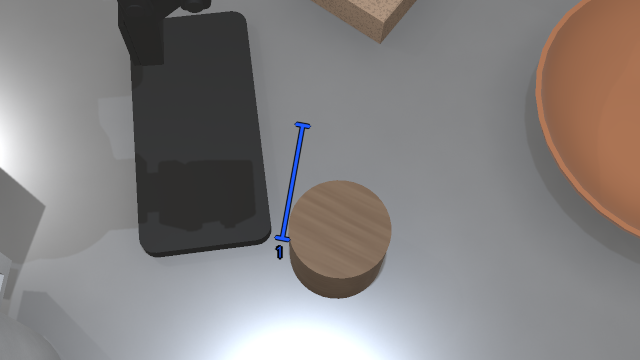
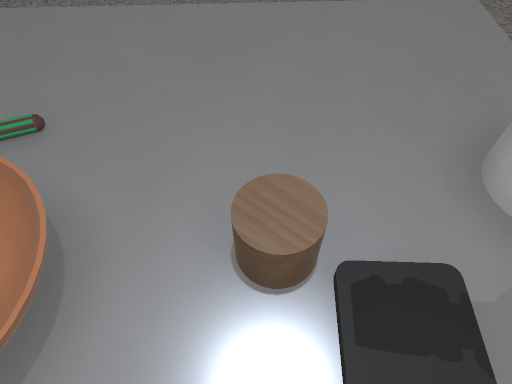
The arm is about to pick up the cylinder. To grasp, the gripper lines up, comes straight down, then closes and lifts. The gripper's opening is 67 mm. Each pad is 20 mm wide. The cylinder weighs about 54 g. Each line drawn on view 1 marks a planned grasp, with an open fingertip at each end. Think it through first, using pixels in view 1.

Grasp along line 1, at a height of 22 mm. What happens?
Open fingertips: (282, 238) and (302, 125)
Way in: a finger hits the cylinder at (288, 230).
Answer: A finger hits the cylinder on the way in.
